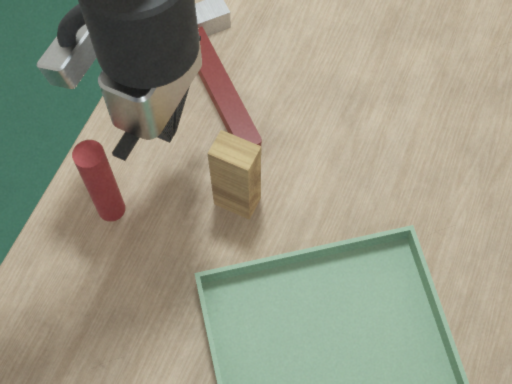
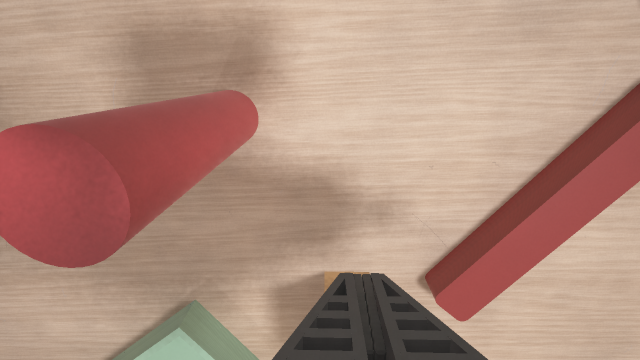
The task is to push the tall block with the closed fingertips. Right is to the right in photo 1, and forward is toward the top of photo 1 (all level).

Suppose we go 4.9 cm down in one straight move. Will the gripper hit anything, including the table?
No
